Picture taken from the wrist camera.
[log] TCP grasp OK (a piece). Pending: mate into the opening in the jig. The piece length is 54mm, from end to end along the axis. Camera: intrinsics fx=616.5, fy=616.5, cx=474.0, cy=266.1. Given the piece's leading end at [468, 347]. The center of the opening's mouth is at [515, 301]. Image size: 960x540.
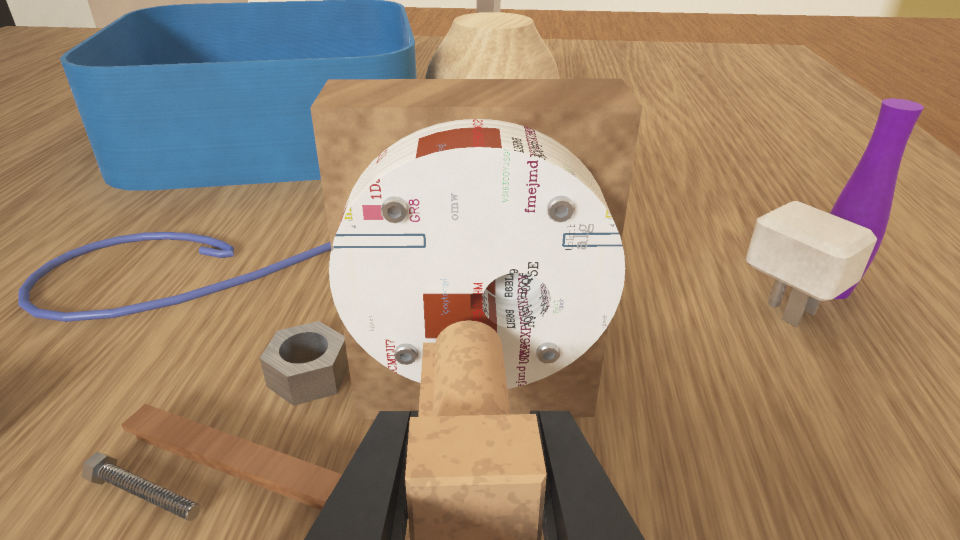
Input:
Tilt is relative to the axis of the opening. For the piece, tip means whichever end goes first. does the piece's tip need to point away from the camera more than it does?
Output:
no

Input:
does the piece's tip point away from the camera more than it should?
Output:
yes

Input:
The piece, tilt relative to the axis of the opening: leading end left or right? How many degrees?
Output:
Left, 2 degrees

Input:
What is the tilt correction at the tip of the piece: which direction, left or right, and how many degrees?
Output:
Right, 2°

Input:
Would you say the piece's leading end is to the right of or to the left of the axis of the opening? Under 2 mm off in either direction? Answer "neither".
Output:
Left

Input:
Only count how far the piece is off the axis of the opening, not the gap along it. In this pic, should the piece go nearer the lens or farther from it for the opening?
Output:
Nearer

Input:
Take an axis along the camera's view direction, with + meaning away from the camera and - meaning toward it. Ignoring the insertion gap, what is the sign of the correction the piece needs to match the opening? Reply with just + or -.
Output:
-
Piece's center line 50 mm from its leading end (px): [475, 509]
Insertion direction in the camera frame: [-0.01, -0.55, 0.84]
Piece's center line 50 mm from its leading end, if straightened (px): [469, 522]
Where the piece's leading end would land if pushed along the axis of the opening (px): [468, 334]
